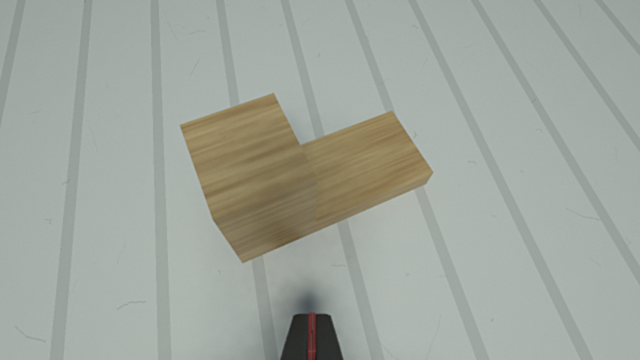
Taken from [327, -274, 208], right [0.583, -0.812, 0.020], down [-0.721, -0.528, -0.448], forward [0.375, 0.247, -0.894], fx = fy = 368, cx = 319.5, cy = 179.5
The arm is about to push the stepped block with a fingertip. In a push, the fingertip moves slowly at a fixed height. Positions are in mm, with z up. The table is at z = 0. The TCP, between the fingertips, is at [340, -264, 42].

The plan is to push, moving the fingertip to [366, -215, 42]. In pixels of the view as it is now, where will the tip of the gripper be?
[261, 210]

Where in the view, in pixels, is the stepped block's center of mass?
[288, 180]

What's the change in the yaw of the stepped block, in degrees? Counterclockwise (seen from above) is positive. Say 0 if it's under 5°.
-8
